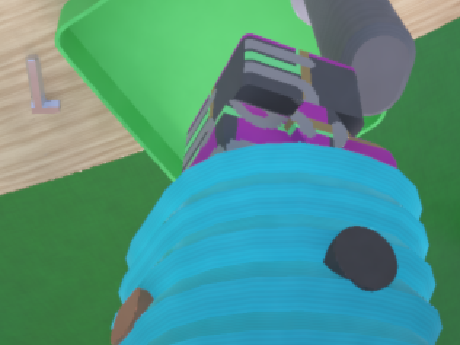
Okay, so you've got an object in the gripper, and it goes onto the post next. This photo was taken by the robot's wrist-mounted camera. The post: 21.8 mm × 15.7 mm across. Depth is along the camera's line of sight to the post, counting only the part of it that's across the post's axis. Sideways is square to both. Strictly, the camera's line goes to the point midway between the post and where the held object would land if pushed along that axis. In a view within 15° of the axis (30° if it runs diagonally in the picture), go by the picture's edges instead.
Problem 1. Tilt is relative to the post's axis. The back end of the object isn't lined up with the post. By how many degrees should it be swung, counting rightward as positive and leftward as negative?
+6°
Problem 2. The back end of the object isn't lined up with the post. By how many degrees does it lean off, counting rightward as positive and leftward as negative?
-6°
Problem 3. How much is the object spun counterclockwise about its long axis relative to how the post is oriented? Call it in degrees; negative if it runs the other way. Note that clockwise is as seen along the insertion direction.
-10
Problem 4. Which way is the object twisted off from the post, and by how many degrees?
Clockwise, 10°
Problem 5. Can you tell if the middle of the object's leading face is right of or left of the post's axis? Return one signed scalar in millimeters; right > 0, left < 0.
-21.7
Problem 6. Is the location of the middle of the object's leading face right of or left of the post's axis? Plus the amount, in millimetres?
Left, 21.7 mm
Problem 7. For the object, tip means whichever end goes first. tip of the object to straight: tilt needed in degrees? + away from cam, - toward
+11°
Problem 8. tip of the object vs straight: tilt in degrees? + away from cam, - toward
-11°
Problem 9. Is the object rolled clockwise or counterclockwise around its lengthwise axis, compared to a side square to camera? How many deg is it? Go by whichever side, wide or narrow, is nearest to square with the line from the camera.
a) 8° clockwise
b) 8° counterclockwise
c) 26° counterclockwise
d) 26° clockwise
d
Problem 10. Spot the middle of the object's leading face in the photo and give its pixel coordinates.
[268, 103]
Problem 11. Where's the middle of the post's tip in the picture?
[376, 75]
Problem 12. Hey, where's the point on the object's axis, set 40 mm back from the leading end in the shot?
[266, 286]
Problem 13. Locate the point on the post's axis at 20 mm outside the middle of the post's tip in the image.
[400, 130]
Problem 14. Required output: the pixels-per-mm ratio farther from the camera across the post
4.2
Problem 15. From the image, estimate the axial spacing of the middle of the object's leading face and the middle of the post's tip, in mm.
5.0 mm
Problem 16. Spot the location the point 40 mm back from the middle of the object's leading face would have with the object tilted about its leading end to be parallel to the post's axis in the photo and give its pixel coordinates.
[283, 249]
